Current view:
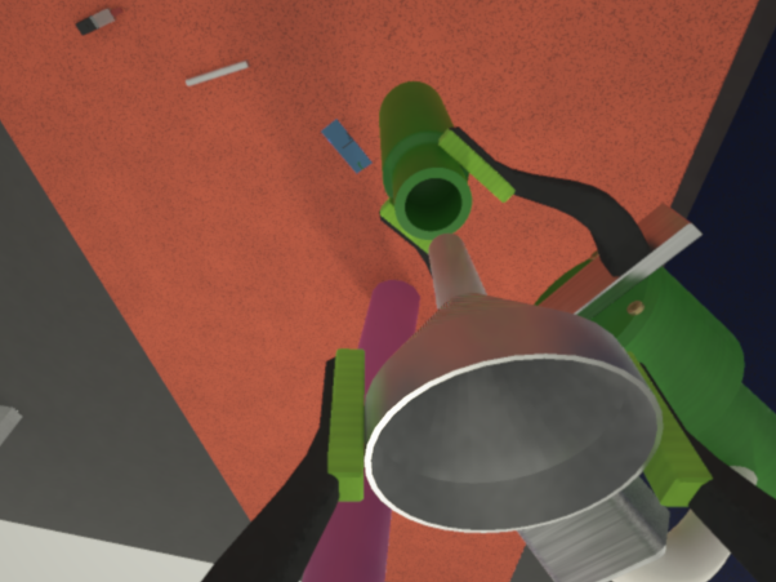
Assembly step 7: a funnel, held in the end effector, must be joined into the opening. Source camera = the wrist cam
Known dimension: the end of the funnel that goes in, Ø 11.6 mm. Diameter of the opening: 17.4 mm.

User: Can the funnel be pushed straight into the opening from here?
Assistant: Yes. It's lined up and straight, so push it straight in.
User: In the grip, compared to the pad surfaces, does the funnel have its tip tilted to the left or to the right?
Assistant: Left
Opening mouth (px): (433, 205)
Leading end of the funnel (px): (446, 249)
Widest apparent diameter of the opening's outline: 58 px
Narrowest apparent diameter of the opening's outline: 52 px
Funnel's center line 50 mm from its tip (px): (488, 391)
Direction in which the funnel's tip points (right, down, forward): [-0.01, -0.63, 0.77]
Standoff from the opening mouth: 27 mm
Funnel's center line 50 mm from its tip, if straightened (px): (481, 387)
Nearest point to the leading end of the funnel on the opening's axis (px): (444, 250)
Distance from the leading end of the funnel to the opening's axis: 1 mm
